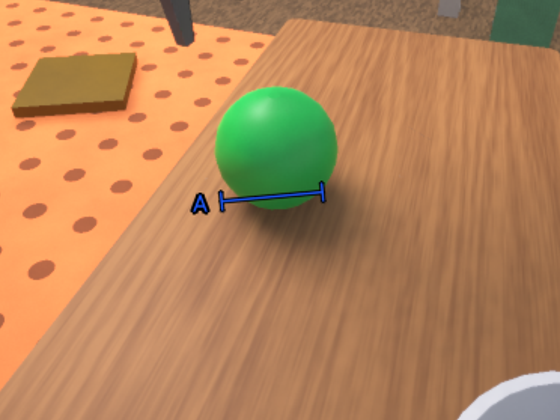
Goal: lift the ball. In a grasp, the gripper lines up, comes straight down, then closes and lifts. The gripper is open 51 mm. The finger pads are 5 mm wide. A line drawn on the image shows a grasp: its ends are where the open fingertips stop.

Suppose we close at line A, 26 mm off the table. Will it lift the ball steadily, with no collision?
No
